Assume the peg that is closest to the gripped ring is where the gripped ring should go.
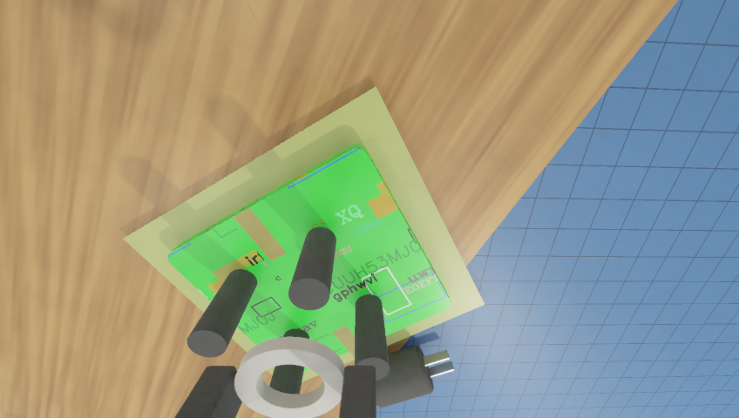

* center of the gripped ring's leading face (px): [293, 373]
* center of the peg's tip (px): [309, 294]
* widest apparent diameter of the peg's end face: 42 px
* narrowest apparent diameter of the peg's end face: 32 px
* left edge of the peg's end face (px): [288, 291]
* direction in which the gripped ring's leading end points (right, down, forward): [-0.04, -0.42, 0.91]
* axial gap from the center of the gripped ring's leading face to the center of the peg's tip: 0.035 m
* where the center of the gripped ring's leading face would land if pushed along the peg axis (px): [310, 293]
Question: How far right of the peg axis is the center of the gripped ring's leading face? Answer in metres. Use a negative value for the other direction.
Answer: 0.000
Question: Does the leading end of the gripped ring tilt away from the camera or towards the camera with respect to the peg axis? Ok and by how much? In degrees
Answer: 0°
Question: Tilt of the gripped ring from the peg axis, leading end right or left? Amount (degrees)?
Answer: 0°
